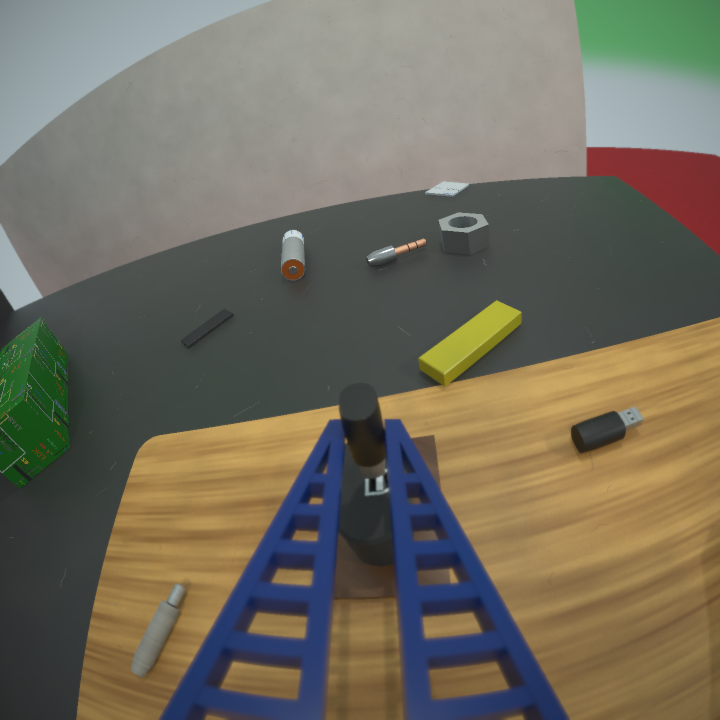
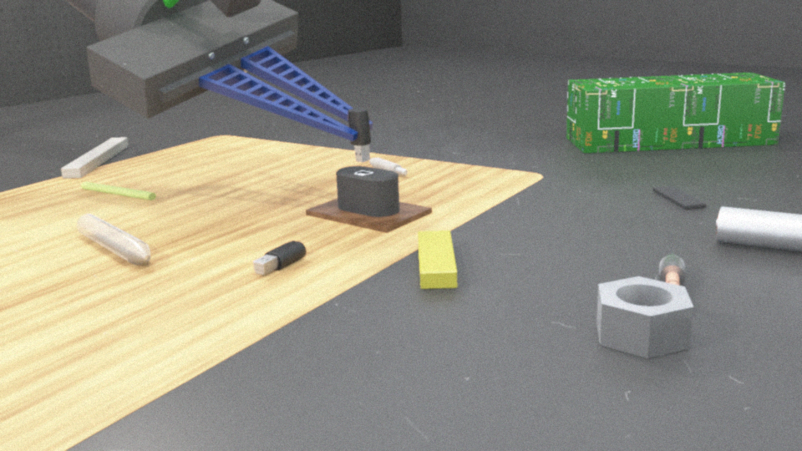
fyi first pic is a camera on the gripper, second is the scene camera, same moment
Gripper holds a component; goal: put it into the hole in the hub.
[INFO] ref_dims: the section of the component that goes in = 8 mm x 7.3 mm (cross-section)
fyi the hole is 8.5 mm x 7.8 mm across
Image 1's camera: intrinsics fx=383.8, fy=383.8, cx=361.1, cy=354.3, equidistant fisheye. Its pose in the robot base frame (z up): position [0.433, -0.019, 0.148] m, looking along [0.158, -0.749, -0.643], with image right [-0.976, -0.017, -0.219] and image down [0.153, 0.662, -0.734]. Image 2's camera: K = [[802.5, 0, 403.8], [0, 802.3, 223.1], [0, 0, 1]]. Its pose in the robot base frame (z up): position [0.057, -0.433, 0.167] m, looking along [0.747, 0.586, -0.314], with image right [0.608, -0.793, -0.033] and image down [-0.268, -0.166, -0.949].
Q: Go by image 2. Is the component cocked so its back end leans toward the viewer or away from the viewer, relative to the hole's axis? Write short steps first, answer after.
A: If it were straight, the component would be seen about 76° from end-on
It's seen about 74° from end-on
Its back end leans 76 - 74 = 2° toward the viewer, so its leading end points away from the viewer
=> toward

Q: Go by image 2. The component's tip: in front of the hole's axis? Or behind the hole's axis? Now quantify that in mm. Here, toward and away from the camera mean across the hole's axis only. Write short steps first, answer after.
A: Image 2: leading end at (362, 160), hole at (362, 173)
Image 1: leading end at (374, 468), hole at (379, 481)
Let g be the gap along the axis, d the offset away from image 2's camera, and s the offset to the right in image 2
s ≈ 0.1 mm
In image 2 it looks 8.4 mm out along the axis: 0.97 g + 0.25 d = 8.4
In image 1 it looks 0.0 mm across the axis (right is positive): -0.92 d - 0.4 s = 0.0
Solving: g = 8.7 mm, d = 0.0 mm
=> 0.0 mm

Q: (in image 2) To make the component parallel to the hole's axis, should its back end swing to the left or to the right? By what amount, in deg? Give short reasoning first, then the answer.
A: Leading end at (362, 160)
30 mm back along its center line: (358, 117)
If it were straight, that would be at (360, 116)
The difference has a component of 1.9 px to the left
At about 1.52 px/mm, that's 1.9 / 1.52 = 1.2 mm
Its back end leans asin(1.2 / 30) = 2° that way, so its leading end points to the right
=> 2° right
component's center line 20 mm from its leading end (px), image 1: (365, 433)
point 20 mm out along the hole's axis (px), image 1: (367, 450)
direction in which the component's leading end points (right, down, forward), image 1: [0.16, 0.74, 0.65]
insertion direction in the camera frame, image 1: [0.22, 0.73, 0.64]
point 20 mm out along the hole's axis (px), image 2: (361, 144)
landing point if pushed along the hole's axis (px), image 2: (363, 173)
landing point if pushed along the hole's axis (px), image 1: (379, 480)

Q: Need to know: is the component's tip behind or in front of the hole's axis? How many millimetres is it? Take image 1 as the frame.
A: 0.1 mm behind
